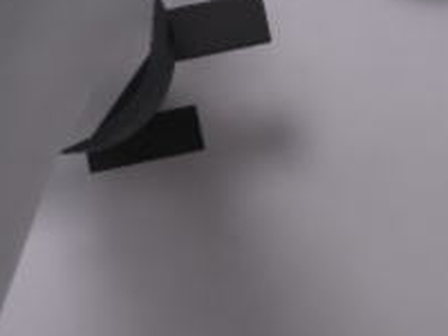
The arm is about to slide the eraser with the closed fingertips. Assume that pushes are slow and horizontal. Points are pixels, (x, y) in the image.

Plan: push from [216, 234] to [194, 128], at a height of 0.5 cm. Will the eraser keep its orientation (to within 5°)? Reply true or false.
false
